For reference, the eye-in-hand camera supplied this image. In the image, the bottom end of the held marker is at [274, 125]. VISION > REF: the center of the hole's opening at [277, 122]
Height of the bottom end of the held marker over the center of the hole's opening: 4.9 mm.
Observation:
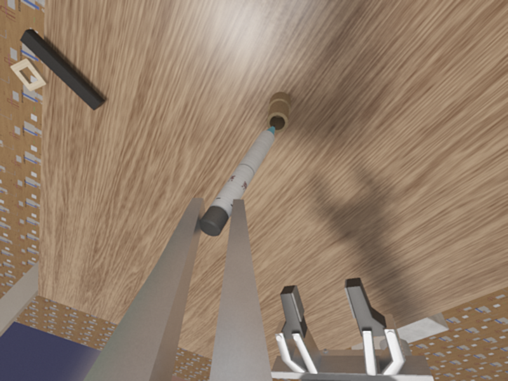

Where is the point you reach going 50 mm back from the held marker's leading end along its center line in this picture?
[257, 152]

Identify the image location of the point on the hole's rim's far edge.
[276, 130]

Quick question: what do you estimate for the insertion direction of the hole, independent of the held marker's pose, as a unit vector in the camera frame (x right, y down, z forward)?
[0.13, -0.60, 0.79]

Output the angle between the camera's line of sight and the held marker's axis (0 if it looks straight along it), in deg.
30.7°

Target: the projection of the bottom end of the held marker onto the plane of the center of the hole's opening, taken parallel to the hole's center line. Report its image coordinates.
[274, 123]

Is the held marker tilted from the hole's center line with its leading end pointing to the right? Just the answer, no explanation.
yes

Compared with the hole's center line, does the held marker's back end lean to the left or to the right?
left

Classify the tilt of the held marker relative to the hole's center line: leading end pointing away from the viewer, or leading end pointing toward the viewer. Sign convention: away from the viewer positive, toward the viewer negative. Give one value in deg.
-5.6

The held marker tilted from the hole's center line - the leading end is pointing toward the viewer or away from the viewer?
toward

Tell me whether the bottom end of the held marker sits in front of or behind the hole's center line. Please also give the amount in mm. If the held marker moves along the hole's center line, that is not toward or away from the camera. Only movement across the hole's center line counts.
behind, 1 mm
